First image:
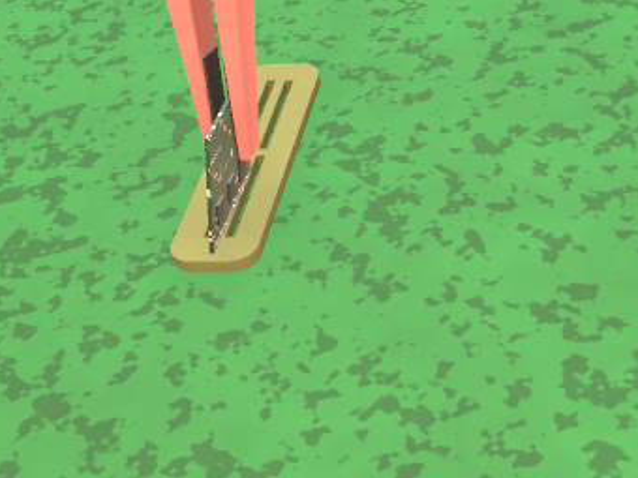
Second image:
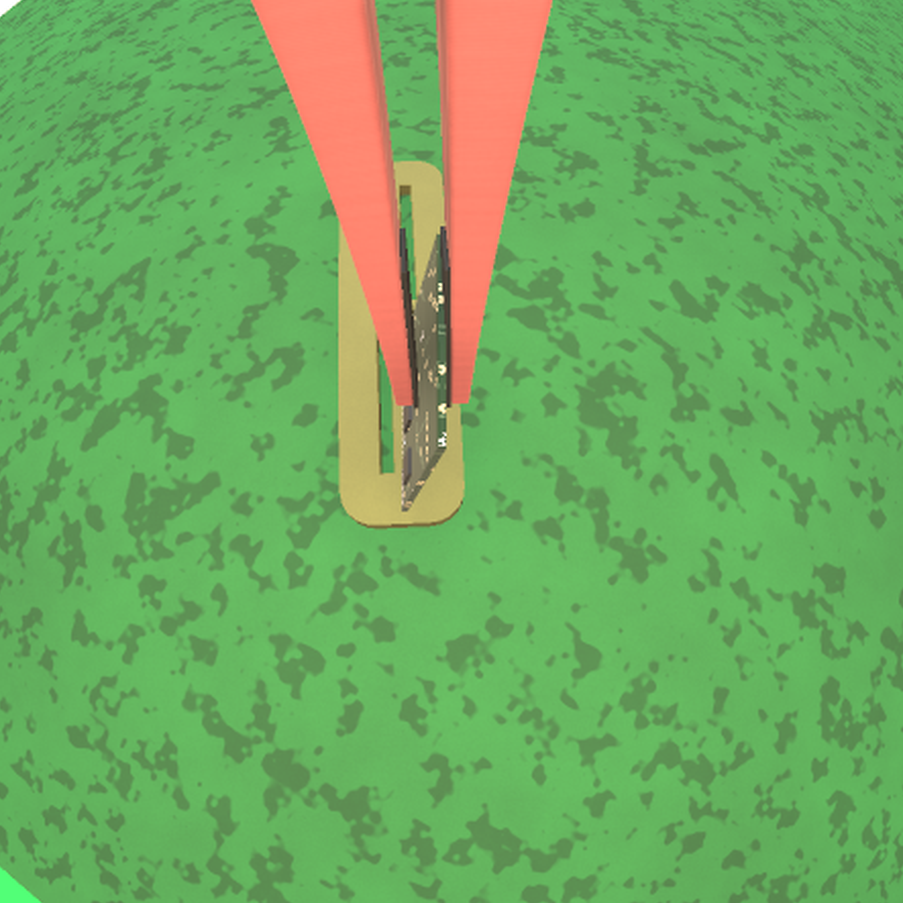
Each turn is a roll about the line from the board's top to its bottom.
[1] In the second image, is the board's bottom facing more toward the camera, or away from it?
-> away
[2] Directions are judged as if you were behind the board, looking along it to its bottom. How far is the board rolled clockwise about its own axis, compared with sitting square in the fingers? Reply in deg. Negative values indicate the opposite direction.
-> 3
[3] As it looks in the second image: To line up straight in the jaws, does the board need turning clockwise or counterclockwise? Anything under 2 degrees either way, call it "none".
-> counterclockwise
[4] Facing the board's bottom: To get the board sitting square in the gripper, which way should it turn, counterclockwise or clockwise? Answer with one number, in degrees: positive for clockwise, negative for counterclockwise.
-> 3
